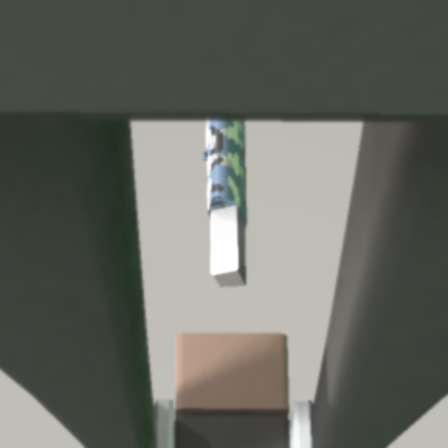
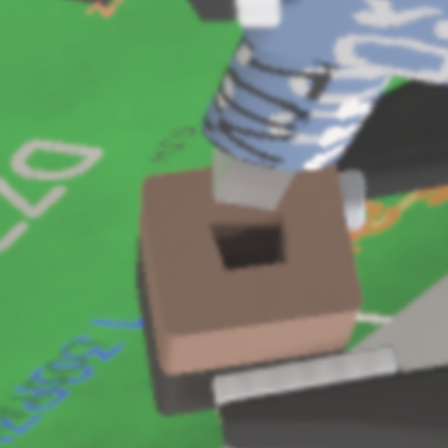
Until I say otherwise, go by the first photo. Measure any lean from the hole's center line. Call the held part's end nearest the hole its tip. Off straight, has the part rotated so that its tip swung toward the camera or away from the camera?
Away from the camera
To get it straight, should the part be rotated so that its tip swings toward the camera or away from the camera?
Toward the camera
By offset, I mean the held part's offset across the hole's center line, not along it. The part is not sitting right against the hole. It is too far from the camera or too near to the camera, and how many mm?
Too far from the camera, by 1 mm.
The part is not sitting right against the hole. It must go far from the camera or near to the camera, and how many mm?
Near to the camera, by 1 mm.
